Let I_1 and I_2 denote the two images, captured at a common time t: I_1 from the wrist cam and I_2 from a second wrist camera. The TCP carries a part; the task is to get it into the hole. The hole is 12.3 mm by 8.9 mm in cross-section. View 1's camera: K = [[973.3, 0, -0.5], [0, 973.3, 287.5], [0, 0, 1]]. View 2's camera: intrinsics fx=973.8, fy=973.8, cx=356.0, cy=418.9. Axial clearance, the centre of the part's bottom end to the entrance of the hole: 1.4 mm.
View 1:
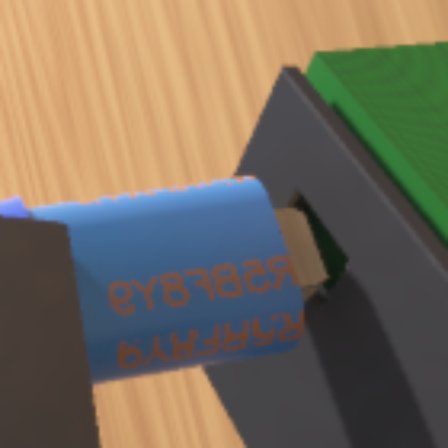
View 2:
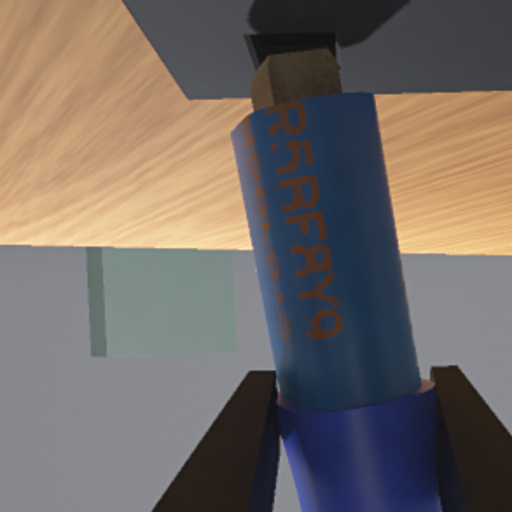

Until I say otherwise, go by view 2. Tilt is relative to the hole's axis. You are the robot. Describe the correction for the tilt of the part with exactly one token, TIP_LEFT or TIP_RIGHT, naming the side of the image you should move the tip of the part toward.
TIP_RIGHT
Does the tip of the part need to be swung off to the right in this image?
Yes.
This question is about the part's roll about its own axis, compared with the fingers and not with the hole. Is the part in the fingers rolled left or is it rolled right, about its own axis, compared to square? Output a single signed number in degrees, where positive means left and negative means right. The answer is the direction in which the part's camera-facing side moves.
-16
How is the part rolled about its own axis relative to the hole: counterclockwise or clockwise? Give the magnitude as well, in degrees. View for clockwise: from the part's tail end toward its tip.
clockwise, 15°
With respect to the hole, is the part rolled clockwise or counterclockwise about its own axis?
clockwise
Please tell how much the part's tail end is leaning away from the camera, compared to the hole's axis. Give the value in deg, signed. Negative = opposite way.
+6
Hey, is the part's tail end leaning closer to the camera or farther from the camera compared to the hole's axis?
farther
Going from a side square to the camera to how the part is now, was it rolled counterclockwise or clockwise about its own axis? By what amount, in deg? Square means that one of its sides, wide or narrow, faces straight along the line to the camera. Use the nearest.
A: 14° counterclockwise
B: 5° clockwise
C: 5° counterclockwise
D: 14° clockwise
D
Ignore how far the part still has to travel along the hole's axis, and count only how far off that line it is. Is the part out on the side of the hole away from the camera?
No
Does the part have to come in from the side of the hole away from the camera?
No
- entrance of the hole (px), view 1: (307, 249)
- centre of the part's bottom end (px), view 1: (306, 255)
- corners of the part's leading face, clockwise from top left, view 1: (304, 213), (327, 277), (309, 297), (287, 235)
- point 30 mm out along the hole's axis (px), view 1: (101, 281)
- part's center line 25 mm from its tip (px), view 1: (121, 285)
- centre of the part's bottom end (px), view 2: (289, 61)
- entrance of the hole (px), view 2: (295, 52)
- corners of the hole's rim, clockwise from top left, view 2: (248, 36), (335, 33), (336, 67), (260, 70)
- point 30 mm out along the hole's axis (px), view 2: (304, 329)
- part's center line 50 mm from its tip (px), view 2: (368, 505)
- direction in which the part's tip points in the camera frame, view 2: [-0.17, -0.97, -0.18]
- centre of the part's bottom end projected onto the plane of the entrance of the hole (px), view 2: (288, 48)
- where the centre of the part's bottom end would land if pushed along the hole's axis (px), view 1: (315, 254)
